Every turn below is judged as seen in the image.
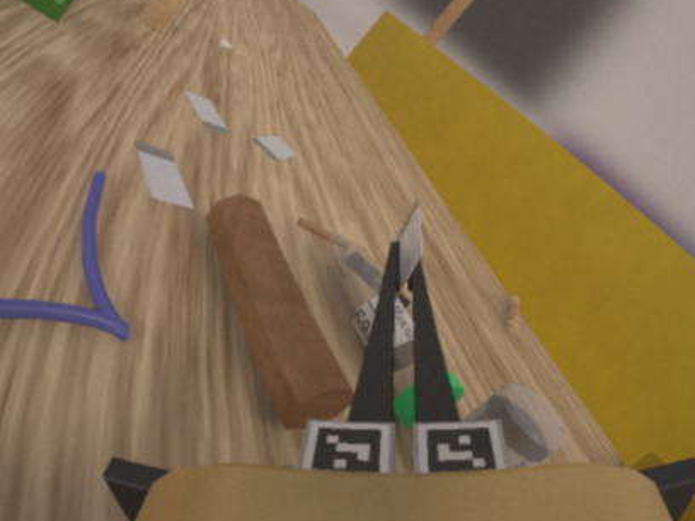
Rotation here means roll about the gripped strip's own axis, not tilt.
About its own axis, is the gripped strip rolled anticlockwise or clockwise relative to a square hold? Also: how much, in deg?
26° clockwise

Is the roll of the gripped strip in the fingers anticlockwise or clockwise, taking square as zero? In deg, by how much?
26° clockwise
